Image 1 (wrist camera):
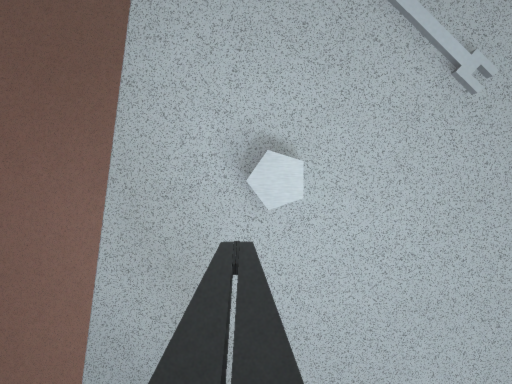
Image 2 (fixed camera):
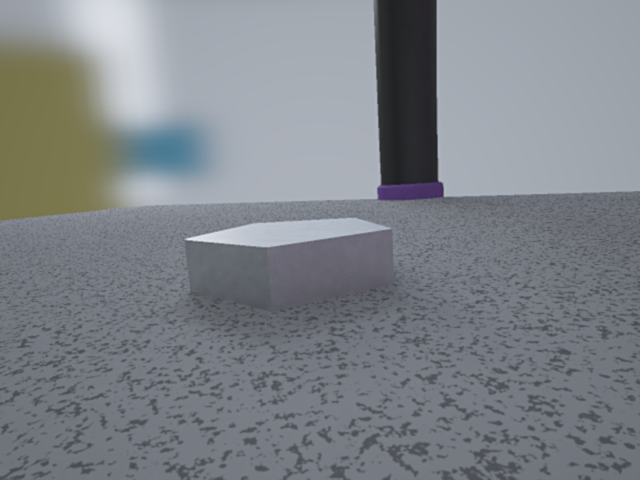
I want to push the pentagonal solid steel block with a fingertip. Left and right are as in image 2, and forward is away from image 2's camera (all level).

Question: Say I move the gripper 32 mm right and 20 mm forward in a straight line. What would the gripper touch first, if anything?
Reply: Nothing
